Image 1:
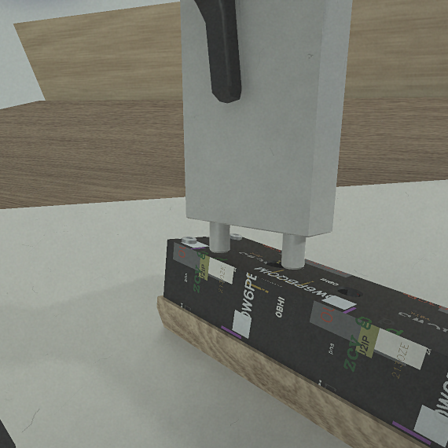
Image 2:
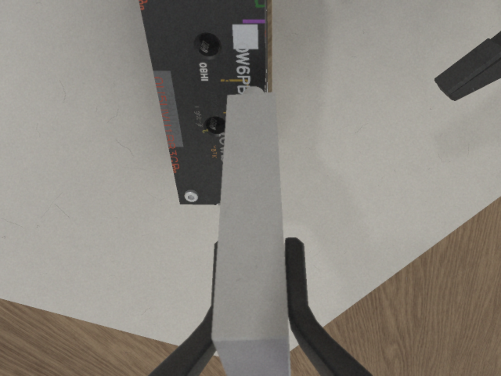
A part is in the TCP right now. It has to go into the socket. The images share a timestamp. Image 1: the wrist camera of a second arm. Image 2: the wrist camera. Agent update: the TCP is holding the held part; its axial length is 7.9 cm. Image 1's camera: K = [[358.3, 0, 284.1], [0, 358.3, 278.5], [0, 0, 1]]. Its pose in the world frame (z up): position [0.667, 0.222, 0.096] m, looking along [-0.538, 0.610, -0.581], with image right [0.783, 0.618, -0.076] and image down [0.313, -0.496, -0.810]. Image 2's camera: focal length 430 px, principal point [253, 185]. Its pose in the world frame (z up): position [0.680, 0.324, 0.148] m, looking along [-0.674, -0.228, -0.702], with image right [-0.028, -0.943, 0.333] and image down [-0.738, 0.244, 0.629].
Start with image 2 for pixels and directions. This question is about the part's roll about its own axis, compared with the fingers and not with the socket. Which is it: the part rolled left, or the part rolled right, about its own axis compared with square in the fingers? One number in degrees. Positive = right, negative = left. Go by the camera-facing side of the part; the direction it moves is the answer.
-5

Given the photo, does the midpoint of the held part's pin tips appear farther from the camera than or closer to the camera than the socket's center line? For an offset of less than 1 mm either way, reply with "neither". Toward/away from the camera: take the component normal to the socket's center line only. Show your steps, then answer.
Image 2: tip at [257, 129], socket at [212, 89]
Image 1: tip at [253, 258], socket at [310, 276]
Let g be the gap along the axis, d the offset away from image 2's camera, and s the offset to the right in image 2
s ≈ 16.4 mm
In image 2 it looks 8.7 mm out along the axis: 0.52 g + 0.85 d - 0.1 s = 8.7
In image 1 it looks 2.1 mm out along the axis: 0.96 g + 0.19 d - 0.21 s = 2.1
Solving: g = 3.8 mm, d = 9.8 mm
So: farther

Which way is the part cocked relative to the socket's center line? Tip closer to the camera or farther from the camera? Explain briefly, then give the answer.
If it were straight, the part would be seen about 35° from end-on
It's seen about 41° from end-on
Its back end leans 41 - 35 = 6° farther from the camera, so its tip points closer to the camera
So: closer

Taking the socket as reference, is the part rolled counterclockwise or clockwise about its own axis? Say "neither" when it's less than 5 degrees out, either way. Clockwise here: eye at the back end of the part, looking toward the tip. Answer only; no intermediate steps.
neither

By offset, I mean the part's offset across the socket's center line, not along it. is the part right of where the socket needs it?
yes

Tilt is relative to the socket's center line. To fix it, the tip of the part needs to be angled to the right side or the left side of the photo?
It needs to be angled to the right side.

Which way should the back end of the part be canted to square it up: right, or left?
It should be canted left.
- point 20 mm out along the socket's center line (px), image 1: [322, 215]
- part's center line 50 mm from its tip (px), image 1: [258, 76]
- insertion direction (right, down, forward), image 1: [-0.17, 0.94, 0.30]
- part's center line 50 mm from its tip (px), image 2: [258, 261]
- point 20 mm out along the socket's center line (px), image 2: [203, 125]
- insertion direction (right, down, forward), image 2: [0.05, -0.67, 0.74]
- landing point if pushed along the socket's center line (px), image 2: [257, 122]
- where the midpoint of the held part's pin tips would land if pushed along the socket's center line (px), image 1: [251, 270]
